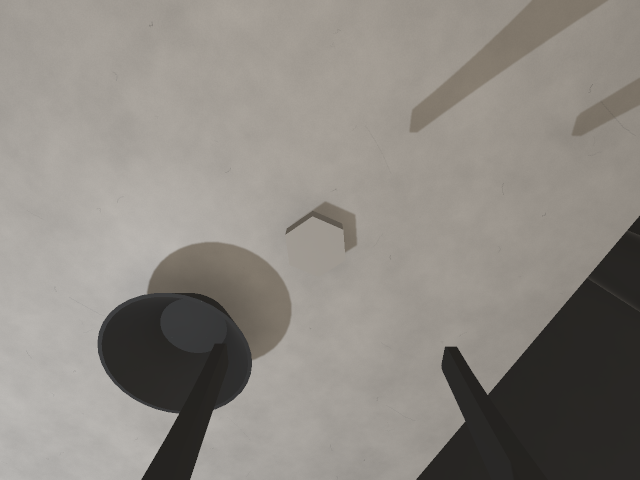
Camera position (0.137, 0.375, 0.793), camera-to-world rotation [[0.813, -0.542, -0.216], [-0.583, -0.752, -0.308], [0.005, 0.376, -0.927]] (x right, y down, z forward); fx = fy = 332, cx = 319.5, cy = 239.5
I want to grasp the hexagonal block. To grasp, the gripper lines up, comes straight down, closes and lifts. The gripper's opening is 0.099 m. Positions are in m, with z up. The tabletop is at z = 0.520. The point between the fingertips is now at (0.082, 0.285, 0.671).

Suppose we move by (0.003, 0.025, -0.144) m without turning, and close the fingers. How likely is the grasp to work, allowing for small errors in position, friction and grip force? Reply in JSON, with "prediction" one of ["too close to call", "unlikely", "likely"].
{"prediction": "unlikely"}

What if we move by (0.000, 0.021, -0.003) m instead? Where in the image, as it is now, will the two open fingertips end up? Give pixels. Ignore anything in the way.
(197, 317) and (418, 320)

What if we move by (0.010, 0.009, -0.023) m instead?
(241, 301) and (436, 304)
